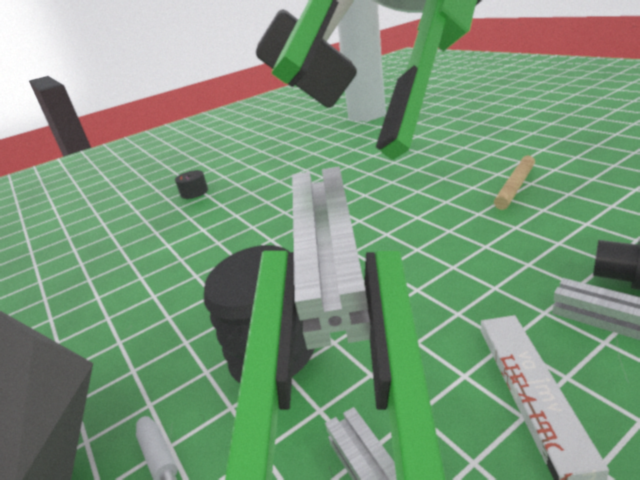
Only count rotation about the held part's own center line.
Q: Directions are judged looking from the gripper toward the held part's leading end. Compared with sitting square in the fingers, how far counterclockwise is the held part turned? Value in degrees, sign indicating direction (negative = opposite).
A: 8.9

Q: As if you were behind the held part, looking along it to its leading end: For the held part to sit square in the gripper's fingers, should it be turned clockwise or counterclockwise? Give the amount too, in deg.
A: 8.9° clockwise

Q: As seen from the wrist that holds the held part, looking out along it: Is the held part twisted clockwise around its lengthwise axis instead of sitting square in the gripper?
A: No

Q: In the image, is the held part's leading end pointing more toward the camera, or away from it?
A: Away
